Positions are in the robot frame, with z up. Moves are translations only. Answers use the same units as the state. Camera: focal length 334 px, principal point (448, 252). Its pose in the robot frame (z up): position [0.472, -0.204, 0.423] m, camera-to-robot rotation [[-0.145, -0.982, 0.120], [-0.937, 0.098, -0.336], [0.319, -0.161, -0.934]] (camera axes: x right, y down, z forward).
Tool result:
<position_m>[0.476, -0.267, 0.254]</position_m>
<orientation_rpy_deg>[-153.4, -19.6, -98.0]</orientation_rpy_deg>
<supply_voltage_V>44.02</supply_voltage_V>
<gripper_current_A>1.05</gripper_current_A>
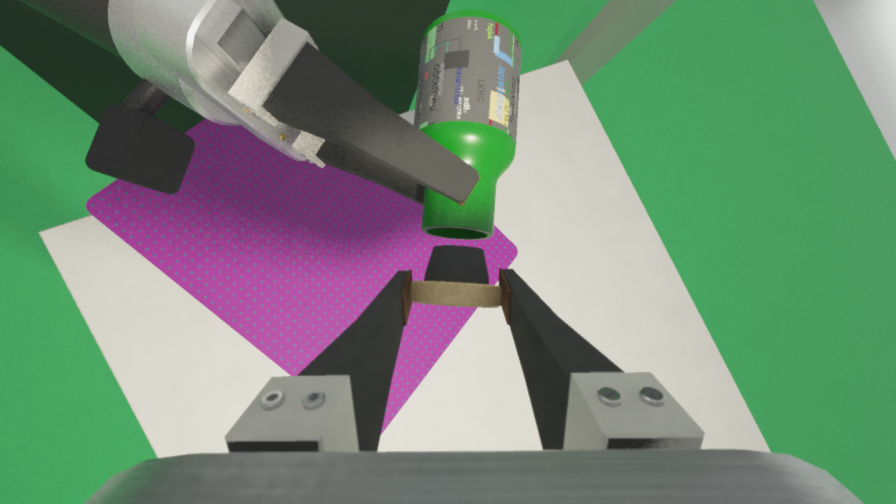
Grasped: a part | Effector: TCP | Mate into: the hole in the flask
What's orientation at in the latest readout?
[-153.4, -19.6, -98.0]
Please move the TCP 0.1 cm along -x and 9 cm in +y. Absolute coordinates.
[0.475, -0.177, 0.254]
